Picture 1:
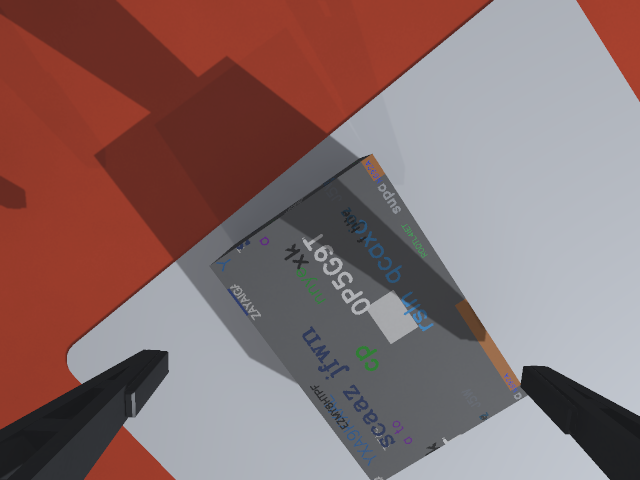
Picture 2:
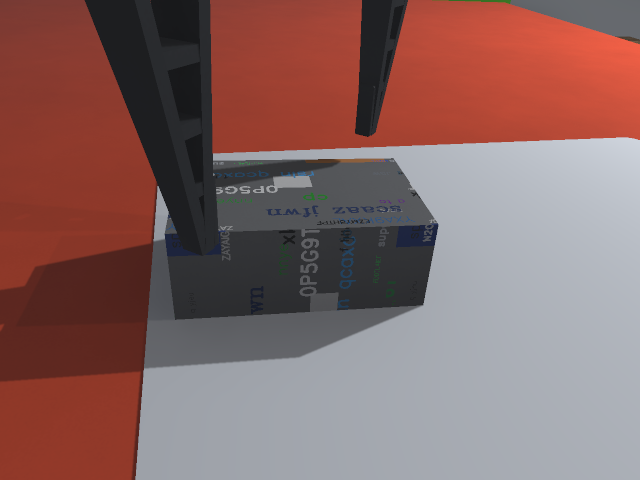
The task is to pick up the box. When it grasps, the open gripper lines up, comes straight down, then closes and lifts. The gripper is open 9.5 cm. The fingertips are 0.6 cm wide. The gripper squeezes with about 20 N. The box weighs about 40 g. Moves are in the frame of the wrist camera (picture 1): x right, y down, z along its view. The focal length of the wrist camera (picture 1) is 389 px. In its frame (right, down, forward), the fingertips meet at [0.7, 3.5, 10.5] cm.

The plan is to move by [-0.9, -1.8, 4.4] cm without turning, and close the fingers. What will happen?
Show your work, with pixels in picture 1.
Open fingertips: [188, 278] and [437, 289]
Their height above the table: -0.3 cm
Way in: a finger hits the box at [477, 317].
Answer: A finger hits the box on the way in.
